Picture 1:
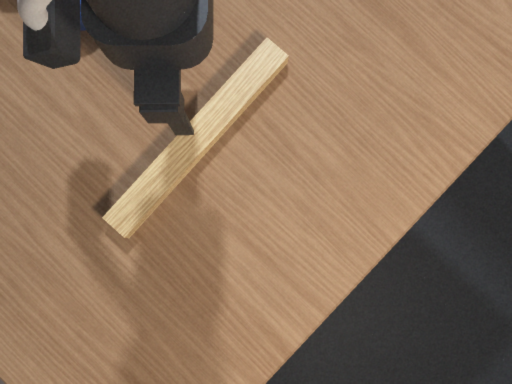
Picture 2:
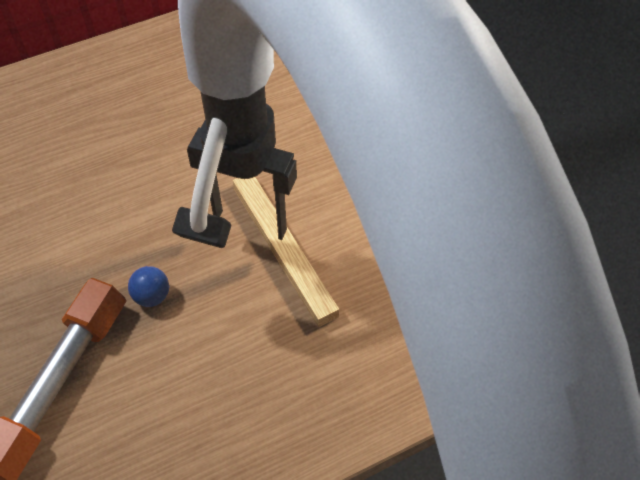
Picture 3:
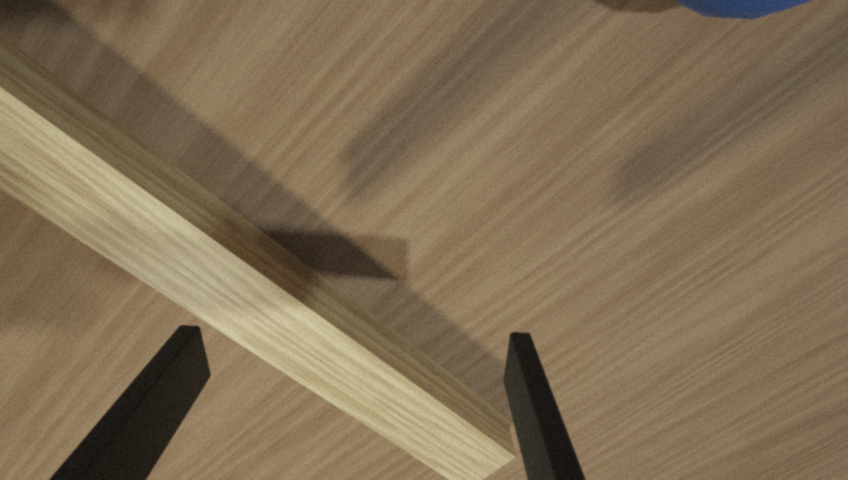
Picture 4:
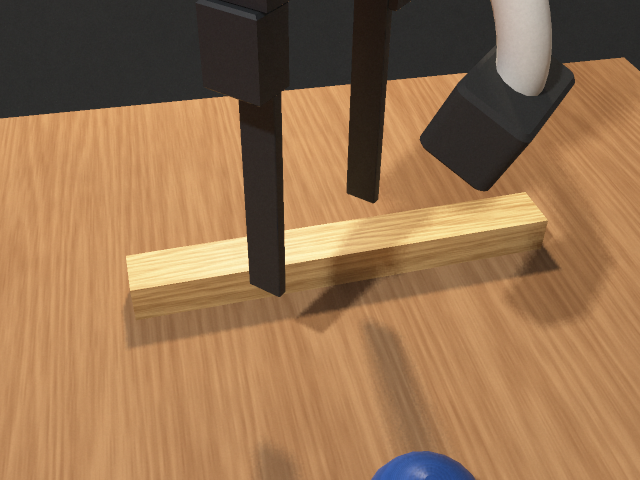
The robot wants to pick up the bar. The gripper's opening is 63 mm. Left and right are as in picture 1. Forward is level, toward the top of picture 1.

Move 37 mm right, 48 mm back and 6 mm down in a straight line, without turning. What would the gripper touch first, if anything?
Nothing
